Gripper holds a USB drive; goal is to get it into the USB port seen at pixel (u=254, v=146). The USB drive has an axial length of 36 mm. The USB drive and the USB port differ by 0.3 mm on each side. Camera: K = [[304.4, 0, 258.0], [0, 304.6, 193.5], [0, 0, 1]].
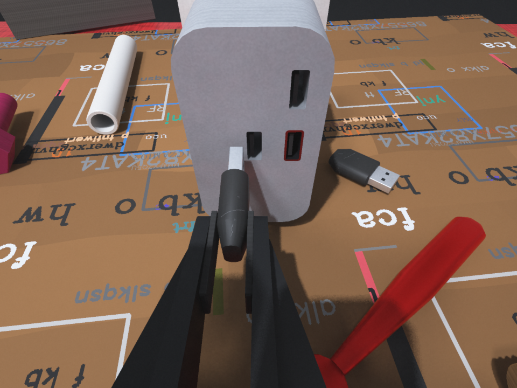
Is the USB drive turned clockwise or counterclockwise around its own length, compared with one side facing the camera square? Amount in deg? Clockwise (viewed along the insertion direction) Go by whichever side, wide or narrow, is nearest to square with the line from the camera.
counterclockwise, 5.3°
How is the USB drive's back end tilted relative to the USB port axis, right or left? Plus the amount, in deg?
right, 0.4°
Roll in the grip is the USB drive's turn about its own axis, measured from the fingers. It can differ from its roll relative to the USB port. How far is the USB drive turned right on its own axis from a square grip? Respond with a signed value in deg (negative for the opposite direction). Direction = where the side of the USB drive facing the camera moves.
0.0
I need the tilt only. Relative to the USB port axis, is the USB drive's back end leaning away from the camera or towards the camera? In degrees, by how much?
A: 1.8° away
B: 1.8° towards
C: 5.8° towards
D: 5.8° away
D
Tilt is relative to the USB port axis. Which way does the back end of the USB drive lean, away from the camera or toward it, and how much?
Away from the camera, 5.8 degrees.
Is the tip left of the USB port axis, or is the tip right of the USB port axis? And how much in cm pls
left, 0.57 cm
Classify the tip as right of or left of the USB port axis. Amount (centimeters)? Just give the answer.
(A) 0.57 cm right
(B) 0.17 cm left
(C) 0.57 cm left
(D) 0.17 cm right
C
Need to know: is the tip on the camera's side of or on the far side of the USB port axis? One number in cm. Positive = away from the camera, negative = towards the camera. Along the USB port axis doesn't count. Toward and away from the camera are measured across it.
0.31
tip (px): (237, 158)
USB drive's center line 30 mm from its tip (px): (233, 234)
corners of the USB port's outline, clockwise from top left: (246, 131), (261, 131), (261, 160), (247, 160)
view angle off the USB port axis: 39.6°
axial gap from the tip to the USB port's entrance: 0.31 cm
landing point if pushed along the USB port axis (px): (237, 152)
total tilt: 5.8°
